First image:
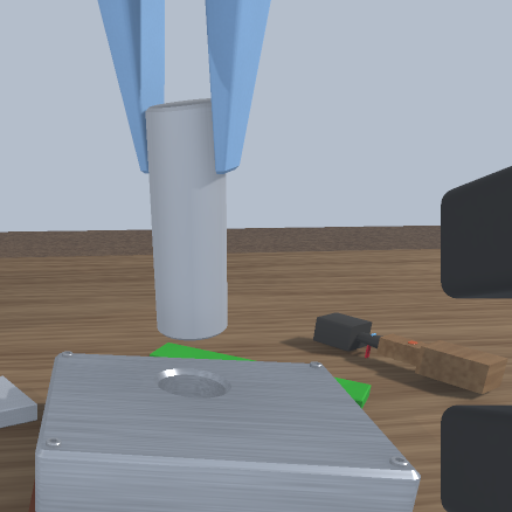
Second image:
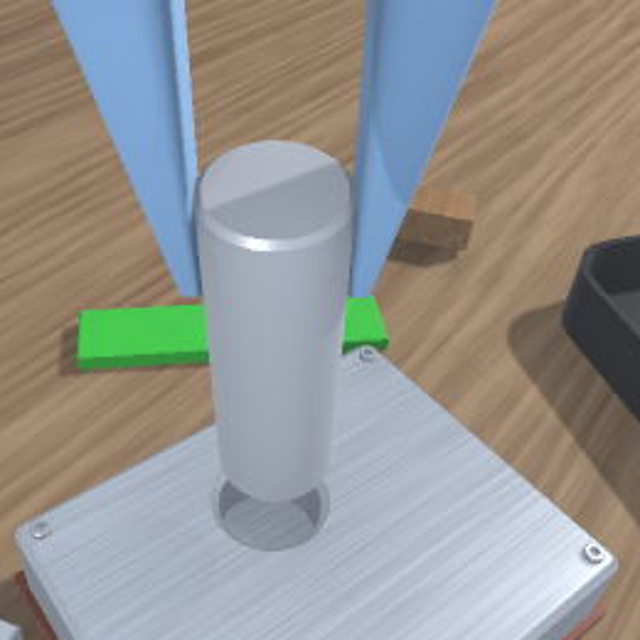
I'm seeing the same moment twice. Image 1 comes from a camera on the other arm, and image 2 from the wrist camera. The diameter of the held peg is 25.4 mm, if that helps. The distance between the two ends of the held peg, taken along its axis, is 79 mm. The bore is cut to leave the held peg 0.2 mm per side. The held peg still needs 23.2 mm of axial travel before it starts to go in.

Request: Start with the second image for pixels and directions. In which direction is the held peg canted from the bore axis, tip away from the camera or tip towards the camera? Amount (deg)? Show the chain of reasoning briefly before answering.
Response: If it were straight, the held peg would be seen about 39° from end-on
It's seen about 31° from end-on
Its top leans 39 - 31 = 8° towards the camera, so its tip points away from the camera
Answer: away, 8 degrees
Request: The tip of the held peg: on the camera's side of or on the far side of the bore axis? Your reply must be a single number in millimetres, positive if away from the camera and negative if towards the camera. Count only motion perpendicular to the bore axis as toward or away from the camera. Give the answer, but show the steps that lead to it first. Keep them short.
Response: The second image: tip at (275, 452), bore at (270, 498)
The first image: tip at (191, 328), bore at (191, 382)
Let g be the gap along the axis, d the offset away from the second image's camera, and s the offset to the right in the second image
s ≈ 0.3 mm
In the second image it looks 10.0 mm out along the axis: 0.58 g + 0.81 d = 10.0
In the first image it looks 20.1 mm out along the axis: 0.93 g + 0.32 d - 0.2 s = 20.1
Solving: g = 23.1 mm, d = -4.2 mm
Answer: -4.2
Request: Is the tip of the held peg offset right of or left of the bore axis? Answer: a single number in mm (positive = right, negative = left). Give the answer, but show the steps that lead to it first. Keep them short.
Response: Tip at (275, 452), bore at (270, 498)
Gap along the axis ≈ 23.2 mm
Pushed straight in, it lands at (270, 512)
Its miss has a component of 1.4 px right
Scale that way ≈ 4.07 px/mm
Offset = 1.4 / 4.07 = 0.3 mm
Answer: 0.3
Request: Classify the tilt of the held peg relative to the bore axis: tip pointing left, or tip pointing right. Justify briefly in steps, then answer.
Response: Tip at (275, 452)
50 mm back along its center line: (275, 309)
If it were straight, that would be at (290, 282)
The difference has a component of 12.5 px left
At about 5.46 px/mm, that's 12.5 / 5.46 = 2.3 mm
Its top leans asin(2.3 / 50) = 3° that way, so its tip points right
Answer: right
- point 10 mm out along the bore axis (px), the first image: (194, 358)
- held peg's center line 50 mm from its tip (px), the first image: (187, 193)
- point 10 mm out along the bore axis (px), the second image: (272, 473)
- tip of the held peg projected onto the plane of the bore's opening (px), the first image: (186, 385)
